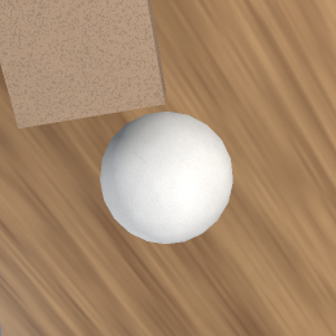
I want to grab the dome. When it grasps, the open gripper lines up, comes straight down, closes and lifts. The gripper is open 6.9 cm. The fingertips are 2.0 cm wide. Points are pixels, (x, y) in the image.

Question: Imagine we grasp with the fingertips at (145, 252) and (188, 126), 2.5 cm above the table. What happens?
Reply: It slips out of the fingers as they lift.
